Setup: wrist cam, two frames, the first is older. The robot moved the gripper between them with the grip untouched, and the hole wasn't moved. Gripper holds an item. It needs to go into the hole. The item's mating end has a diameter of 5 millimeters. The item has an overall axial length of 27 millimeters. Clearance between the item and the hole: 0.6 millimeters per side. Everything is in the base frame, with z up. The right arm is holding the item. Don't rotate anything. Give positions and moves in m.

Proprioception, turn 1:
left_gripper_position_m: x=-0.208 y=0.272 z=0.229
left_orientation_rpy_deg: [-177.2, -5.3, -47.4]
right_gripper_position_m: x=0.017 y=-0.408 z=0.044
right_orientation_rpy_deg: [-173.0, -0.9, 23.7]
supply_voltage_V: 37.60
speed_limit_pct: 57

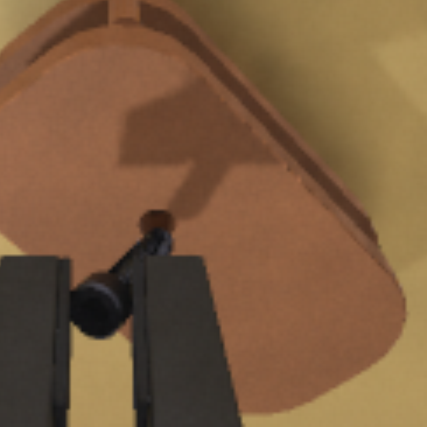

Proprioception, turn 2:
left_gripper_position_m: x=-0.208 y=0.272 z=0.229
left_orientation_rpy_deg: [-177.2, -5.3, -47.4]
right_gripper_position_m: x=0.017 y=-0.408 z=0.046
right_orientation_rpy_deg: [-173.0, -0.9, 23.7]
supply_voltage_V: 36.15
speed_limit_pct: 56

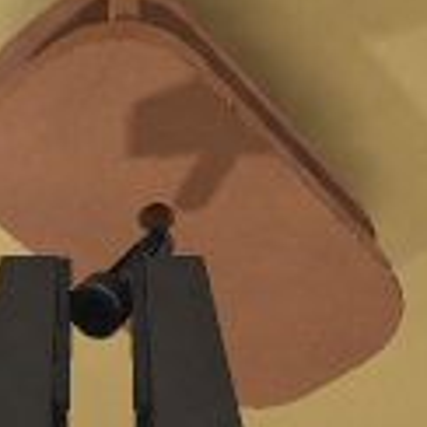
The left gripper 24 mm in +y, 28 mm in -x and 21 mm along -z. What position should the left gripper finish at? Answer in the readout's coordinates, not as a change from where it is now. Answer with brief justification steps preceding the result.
Now at x=-0.208 y=0.272 z=0.229
Move by x=-0.028 y=0.024 z=-0.021
x: -0.208 - 0.028 = -0.236
y: 0.272 + 0.024 = 0.296
z: 0.229 - 0.021 = 0.208
So: x=-0.236 y=0.296 z=0.208

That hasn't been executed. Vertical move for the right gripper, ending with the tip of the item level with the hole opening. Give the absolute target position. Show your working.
Now at x=0.017 y=-0.408 z=0.046
Move by x=0.000 y=0.000 z=-0.007
x: 0.017 + 0.000 = 0.017
y: -0.408 + 0.000 = -0.408
z: 0.046 - 0.007 = 0.039
So: x=0.017 y=-0.408 z=0.039

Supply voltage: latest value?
36.15 V
